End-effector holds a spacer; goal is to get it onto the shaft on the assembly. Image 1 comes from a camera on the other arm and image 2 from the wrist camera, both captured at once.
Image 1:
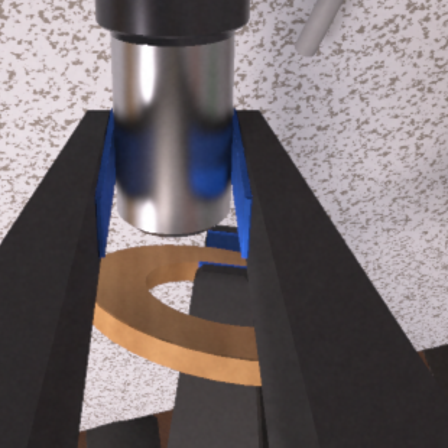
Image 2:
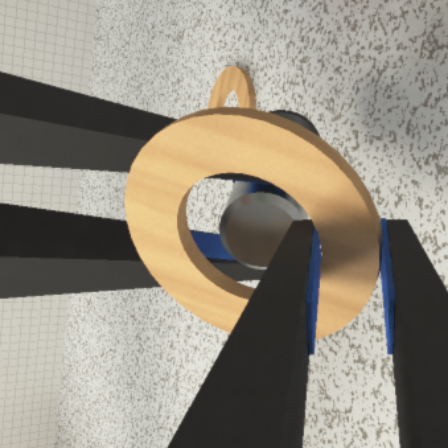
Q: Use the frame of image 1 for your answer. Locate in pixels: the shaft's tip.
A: x=173, y=213
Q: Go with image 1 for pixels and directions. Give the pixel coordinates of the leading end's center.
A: x=225, y=291
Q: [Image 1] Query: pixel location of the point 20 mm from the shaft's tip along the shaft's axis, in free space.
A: x=174, y=293
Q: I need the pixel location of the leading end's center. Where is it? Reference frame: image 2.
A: x=255, y=230
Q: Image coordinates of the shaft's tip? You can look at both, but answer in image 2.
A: x=261, y=235
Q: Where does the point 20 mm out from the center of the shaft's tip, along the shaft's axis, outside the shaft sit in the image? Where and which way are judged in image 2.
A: x=252, y=273
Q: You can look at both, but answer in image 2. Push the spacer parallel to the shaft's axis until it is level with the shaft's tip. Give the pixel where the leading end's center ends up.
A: x=264, y=198
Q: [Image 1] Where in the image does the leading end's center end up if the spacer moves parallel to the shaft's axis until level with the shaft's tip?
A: x=227, y=214
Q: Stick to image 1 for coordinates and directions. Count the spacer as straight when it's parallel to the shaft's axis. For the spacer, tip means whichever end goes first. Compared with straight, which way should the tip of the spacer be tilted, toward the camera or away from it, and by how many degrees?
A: Toward the camera, 15°
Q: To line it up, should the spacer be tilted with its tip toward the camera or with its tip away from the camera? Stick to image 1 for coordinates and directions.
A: Tilt it 15° with its tip toward the camera.
